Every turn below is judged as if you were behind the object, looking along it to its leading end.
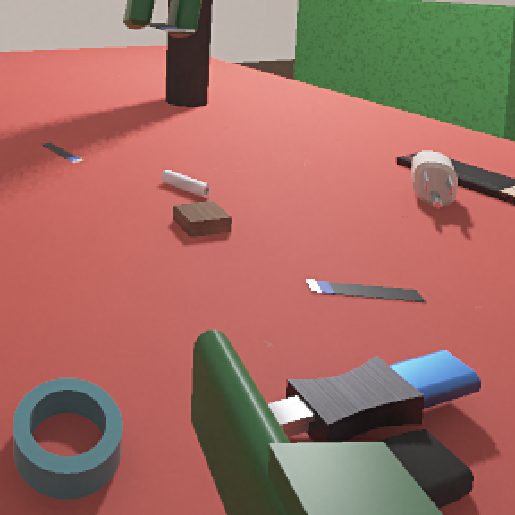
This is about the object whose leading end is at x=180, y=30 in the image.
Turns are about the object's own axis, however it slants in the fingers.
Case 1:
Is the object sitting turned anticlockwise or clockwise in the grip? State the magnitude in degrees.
10 degrees clockwise
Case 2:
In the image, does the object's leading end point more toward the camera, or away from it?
Toward
